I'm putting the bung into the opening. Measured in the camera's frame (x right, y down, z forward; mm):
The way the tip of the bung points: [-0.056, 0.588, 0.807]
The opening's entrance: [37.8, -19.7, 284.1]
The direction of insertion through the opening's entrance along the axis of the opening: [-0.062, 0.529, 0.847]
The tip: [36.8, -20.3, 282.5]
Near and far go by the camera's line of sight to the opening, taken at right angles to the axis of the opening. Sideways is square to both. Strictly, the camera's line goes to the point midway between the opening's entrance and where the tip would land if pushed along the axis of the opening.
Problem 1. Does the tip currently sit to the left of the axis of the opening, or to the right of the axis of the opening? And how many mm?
Left, 1.0 mm

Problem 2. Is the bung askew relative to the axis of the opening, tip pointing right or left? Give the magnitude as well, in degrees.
Right, 2°

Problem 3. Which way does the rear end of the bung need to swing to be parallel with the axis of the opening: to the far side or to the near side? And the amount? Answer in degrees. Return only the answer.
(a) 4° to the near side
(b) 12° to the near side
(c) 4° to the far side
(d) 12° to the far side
a

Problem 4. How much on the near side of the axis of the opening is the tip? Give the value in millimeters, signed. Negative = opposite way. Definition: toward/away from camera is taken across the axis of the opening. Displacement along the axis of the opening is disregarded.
0.7
